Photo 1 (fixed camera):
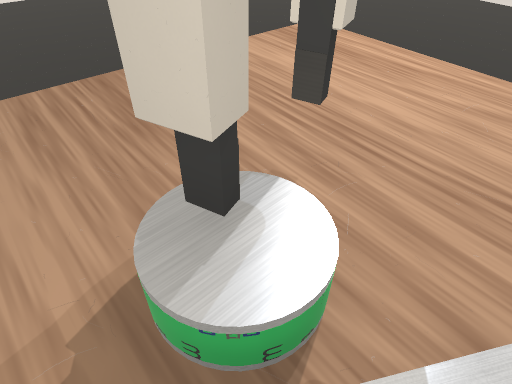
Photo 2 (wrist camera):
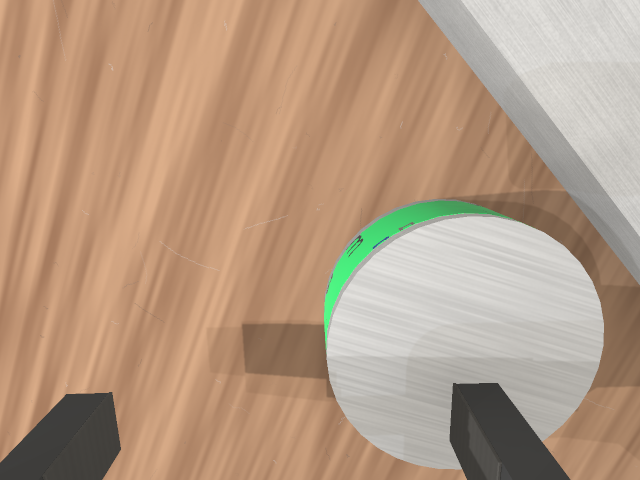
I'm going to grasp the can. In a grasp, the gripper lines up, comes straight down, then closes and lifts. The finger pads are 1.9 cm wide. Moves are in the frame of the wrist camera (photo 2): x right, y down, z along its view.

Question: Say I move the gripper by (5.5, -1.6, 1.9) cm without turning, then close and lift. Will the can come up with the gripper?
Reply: Yes.

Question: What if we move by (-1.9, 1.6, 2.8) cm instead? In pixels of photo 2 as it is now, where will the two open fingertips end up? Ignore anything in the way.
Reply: (102, 432) and (373, 425)

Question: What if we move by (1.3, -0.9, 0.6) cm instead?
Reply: (170, 382) and (487, 374)
